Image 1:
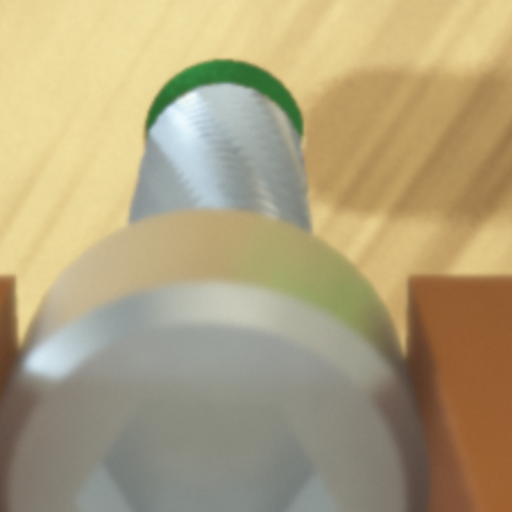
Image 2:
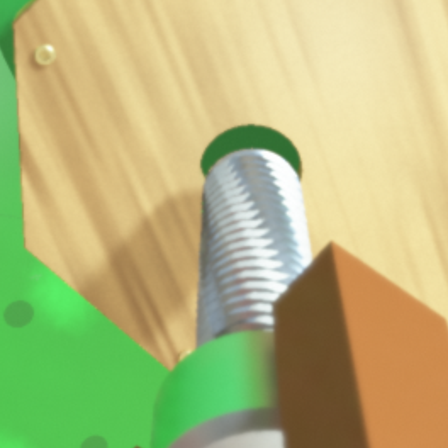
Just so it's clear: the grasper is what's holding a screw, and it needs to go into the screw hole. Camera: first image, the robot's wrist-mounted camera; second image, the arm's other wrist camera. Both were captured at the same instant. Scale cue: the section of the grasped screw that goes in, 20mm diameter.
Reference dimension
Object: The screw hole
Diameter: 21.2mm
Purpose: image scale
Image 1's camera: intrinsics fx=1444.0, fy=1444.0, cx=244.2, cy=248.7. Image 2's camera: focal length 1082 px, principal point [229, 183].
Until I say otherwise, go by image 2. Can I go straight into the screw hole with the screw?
Yes. It's lined up and straight, so guide it straight in.
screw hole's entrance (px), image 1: [224, 139]
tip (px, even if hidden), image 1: [223, 158]
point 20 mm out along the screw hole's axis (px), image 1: [222, 182]
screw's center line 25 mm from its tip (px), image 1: [220, 221]
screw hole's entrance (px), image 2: [250, 171]
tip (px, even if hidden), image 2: [251, 191]
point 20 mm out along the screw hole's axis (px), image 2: [254, 219]
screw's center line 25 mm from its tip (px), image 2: [254, 258]
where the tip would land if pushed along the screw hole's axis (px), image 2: [249, 170]
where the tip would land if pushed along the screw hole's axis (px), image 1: [224, 140]
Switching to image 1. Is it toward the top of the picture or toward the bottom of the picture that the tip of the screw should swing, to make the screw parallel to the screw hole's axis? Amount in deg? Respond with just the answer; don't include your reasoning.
0.4° down
